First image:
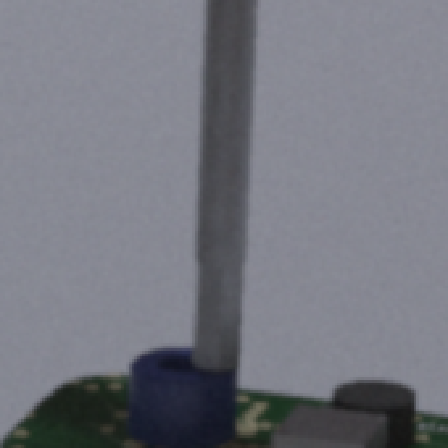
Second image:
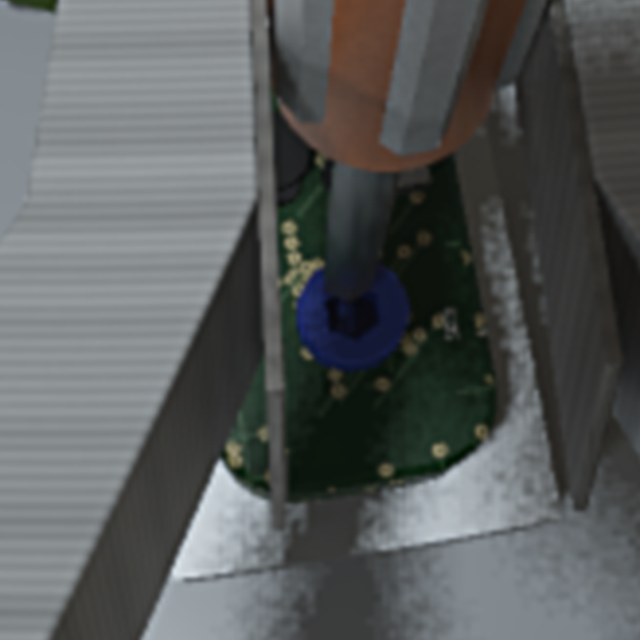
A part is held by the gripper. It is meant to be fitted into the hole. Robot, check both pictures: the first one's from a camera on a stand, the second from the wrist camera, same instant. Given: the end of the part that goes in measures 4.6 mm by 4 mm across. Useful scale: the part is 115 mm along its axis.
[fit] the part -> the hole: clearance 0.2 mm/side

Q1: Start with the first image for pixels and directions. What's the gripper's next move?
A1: Roll the part 6° counterclockwise, as seen from its back end. Shift the part 3 mm left and 1 mm away from the camera. Then guide it straight in.
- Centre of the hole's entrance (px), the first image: (184, 363)
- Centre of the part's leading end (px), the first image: (216, 365)
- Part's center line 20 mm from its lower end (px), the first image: (225, 151)
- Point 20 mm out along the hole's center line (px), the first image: (189, 149)
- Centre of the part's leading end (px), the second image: (347, 278)
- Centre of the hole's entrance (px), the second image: (353, 310)
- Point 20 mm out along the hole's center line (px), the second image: (361, 276)
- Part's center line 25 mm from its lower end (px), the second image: (357, 225)
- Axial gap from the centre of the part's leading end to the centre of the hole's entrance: 0 mm
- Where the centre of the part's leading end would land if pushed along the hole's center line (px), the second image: (347, 278)
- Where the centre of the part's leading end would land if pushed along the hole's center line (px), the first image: (216, 367)
